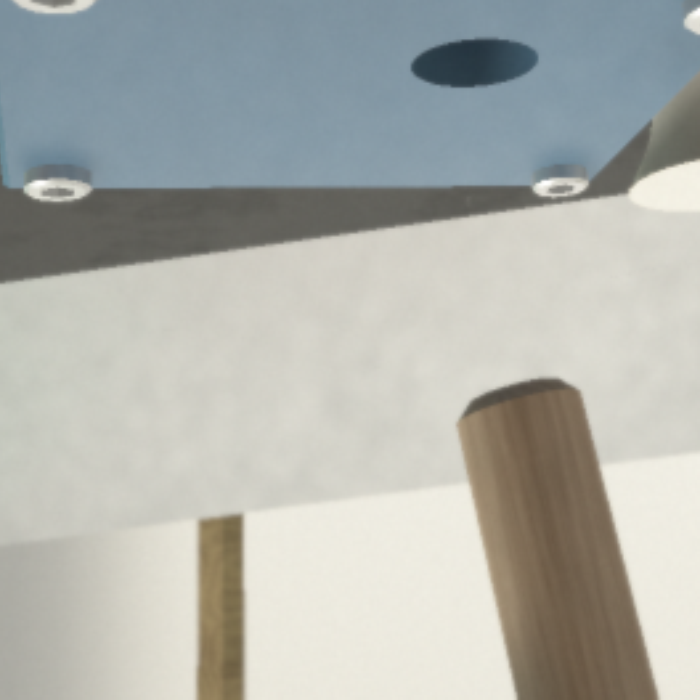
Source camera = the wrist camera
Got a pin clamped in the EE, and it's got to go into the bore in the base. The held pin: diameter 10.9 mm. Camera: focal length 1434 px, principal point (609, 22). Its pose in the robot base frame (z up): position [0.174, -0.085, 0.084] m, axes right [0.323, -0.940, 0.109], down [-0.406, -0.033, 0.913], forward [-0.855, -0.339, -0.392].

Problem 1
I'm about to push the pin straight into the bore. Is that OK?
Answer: No. Tilt the pin's rear end 9° to the left, pivoting on its tip. Move the pin 1.2 mm to the left and 0.6 mm nearer to the camera. Then guide it straight in.

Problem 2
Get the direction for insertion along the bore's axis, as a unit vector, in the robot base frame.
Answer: [0.00, 0.00, -1.00]

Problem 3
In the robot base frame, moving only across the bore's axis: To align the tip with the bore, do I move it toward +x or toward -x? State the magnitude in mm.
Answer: +x, 0.3 mm

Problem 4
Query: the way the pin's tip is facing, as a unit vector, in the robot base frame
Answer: [-0.05, 0.14, -0.99]

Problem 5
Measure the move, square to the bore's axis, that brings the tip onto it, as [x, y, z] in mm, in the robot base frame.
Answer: [0.3, 1.3, 0.0]
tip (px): (515, 391)
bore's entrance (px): (475, 63)
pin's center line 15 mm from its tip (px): (558, 574)
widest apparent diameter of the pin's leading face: 94 px
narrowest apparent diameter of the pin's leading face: 16 px
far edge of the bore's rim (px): (477, 86)
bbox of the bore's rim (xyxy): [411, 38, 538, 87]
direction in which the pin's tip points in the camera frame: [-0.26, -0.89, 0.38]
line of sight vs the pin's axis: 80°
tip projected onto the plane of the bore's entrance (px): (488, 65)
